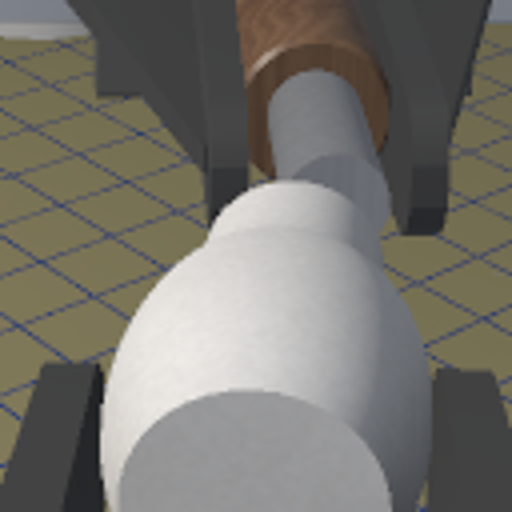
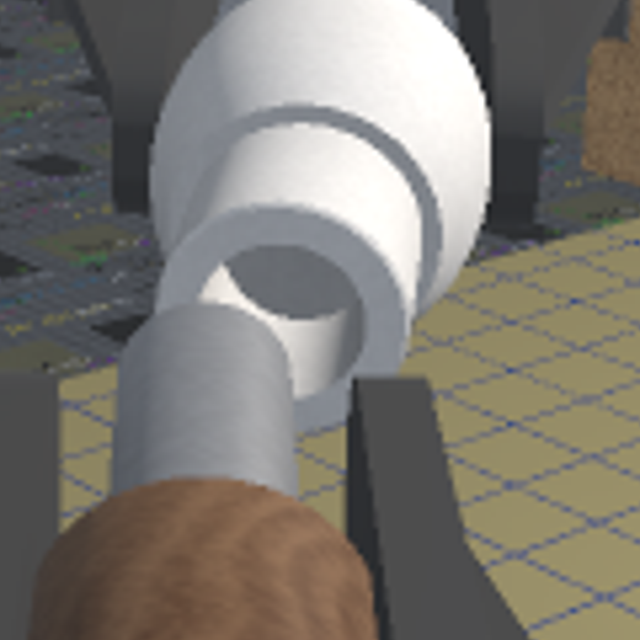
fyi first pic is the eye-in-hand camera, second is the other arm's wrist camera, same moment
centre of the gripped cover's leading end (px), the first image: (293, 265)
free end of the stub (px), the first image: (336, 205)
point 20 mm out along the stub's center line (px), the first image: (358, 292)
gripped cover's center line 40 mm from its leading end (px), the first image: (256, 496)
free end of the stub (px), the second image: (204, 380)
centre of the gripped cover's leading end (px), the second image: (281, 322)
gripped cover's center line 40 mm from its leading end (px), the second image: (336, 105)
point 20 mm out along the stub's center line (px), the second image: (206, 242)
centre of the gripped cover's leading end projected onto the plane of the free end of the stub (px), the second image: (286, 402)
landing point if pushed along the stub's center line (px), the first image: (285, 219)
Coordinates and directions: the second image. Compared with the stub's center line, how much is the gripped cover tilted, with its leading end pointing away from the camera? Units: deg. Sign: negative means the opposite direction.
-1
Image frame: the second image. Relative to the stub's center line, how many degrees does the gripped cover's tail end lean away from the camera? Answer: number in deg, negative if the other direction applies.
1
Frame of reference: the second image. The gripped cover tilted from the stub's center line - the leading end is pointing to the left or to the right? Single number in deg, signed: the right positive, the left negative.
-8
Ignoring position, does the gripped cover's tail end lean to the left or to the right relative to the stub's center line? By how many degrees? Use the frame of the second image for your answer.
right, 8°
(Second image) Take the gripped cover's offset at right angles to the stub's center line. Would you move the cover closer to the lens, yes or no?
Yes
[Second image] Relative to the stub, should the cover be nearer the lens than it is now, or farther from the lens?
Nearer
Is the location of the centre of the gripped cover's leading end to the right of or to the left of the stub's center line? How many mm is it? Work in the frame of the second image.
right, 4.7 mm
